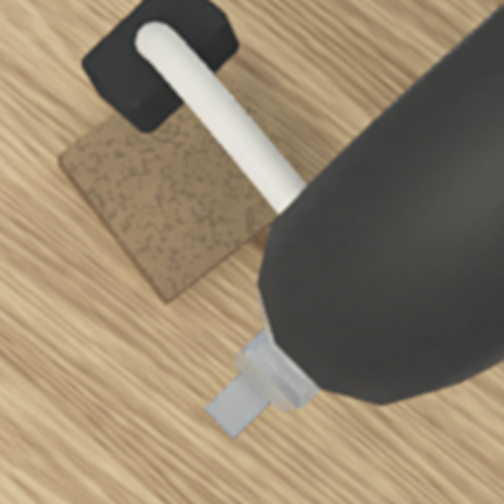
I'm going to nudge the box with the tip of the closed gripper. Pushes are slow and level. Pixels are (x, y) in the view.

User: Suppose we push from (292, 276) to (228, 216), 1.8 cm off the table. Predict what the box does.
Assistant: It slides along with almost no turn.
